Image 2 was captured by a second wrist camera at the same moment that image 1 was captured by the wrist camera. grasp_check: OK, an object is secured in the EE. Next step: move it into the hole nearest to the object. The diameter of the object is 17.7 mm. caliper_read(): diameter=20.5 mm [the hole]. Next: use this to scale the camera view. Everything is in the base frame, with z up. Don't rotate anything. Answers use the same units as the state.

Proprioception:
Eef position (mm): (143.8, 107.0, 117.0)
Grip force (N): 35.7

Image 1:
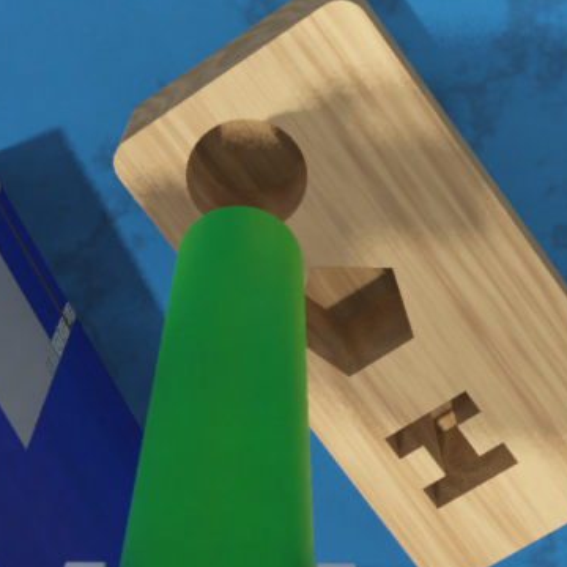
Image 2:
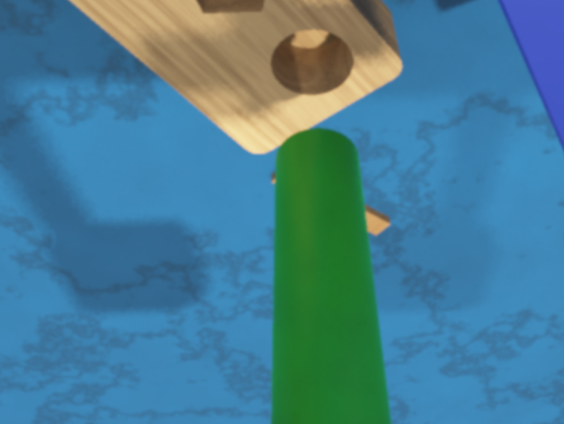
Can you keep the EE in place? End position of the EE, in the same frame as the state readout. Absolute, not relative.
(143.8, 107.0, 117.0)
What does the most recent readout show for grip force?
35.7 N
